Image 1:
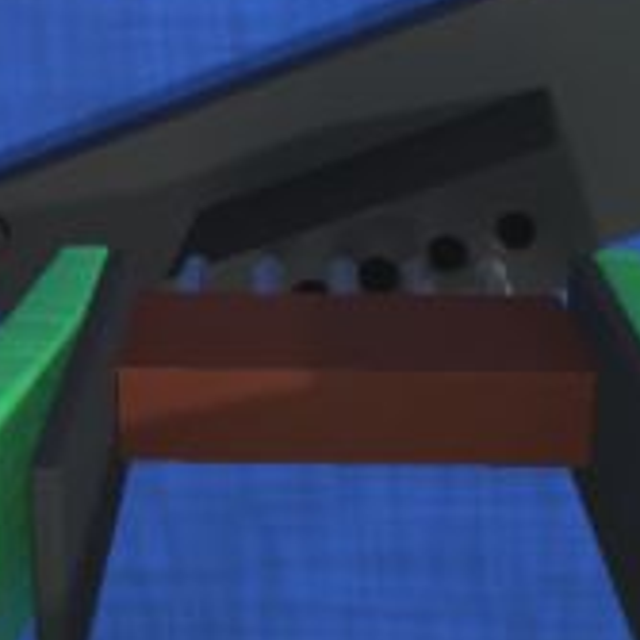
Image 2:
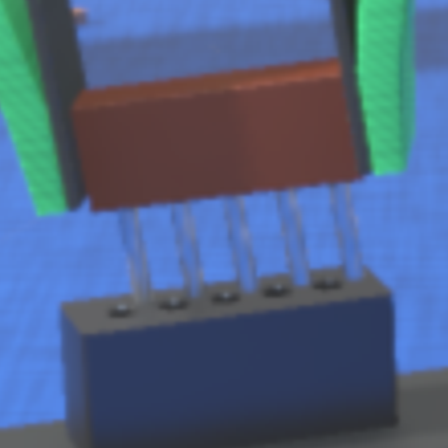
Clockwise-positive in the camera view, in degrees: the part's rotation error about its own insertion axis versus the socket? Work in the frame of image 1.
24°
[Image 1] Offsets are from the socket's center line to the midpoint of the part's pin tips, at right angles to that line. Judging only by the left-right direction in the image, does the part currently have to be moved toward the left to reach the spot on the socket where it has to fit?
No
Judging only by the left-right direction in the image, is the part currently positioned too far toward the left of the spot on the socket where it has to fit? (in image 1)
Yes
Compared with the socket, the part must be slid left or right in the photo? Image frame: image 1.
Right
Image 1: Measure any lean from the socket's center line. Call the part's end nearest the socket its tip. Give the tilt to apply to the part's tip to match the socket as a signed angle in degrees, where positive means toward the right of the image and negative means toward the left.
+6°
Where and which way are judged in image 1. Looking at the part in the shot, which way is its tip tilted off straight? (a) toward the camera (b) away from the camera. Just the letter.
b
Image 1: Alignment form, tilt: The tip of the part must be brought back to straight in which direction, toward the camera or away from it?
The tip must be brought back 4° toward the camera.
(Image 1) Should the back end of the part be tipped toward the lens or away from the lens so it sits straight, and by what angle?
Away from the lens, 4°
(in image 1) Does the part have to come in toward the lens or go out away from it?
out
